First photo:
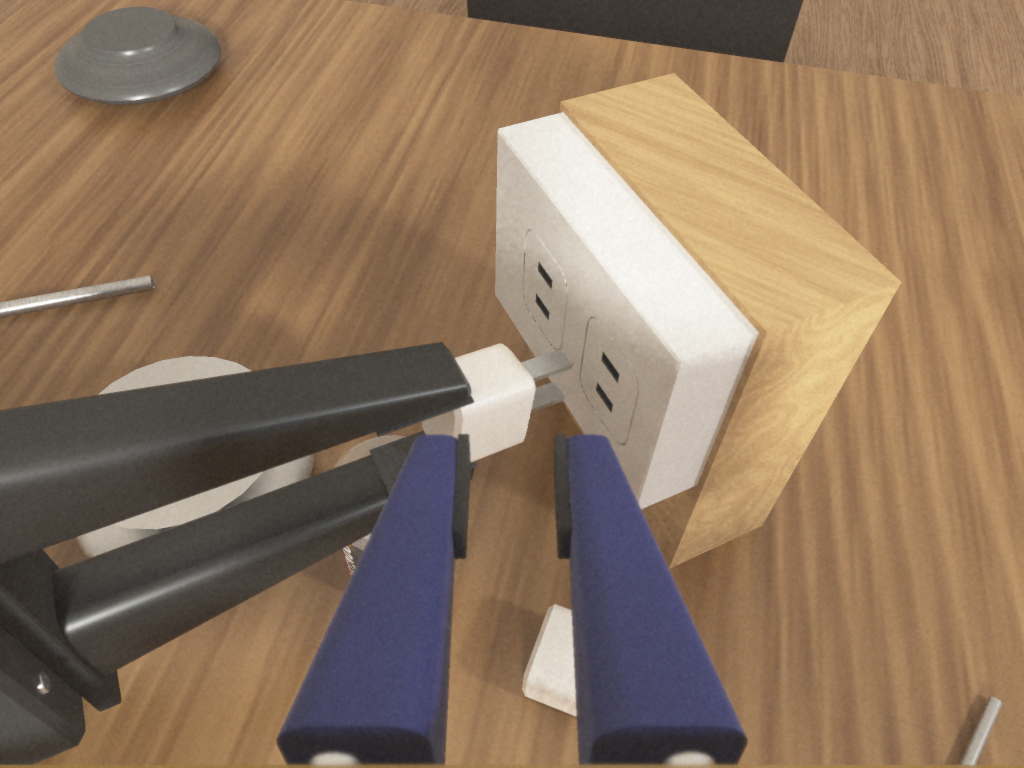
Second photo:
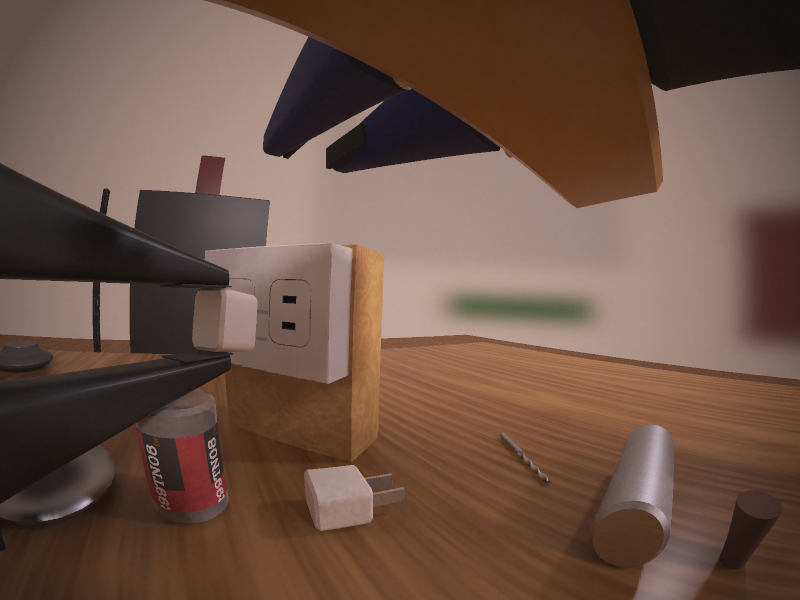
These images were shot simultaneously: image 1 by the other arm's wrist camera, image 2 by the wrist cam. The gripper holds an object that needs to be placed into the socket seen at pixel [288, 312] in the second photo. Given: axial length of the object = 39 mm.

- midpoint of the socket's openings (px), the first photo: (607, 382)
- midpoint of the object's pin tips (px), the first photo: (563, 374)
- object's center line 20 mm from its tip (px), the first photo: (500, 397)
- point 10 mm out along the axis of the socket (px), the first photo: (573, 395)
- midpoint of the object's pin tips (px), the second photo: (262, 325)
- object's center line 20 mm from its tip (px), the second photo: (236, 322)
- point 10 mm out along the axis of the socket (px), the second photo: (275, 313)
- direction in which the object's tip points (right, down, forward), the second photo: [0.23, 0.13, 0.96]
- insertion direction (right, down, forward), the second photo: [0.32, 0.00, 0.95]
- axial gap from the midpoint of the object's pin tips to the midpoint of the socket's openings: 6.2 mm
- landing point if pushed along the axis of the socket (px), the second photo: (270, 324)
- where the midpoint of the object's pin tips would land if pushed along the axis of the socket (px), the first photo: (583, 367)
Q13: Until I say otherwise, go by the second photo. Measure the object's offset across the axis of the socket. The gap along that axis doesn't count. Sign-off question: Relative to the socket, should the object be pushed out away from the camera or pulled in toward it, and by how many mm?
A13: In toward the camera, 12.5 mm
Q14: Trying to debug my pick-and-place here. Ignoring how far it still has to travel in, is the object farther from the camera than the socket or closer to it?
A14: Farther
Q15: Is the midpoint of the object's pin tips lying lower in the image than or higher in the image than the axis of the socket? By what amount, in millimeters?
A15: 5.2 mm lower
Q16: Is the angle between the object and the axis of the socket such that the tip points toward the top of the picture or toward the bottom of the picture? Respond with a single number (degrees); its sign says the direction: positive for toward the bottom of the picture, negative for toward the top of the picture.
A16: 7
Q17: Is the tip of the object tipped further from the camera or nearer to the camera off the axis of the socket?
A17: further
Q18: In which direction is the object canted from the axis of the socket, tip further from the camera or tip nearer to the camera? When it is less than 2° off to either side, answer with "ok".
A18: further
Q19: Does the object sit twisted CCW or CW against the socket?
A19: It sits twisted 2° CCW.
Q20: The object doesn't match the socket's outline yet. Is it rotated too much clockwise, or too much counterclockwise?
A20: It's rotated too much counterclockwise.
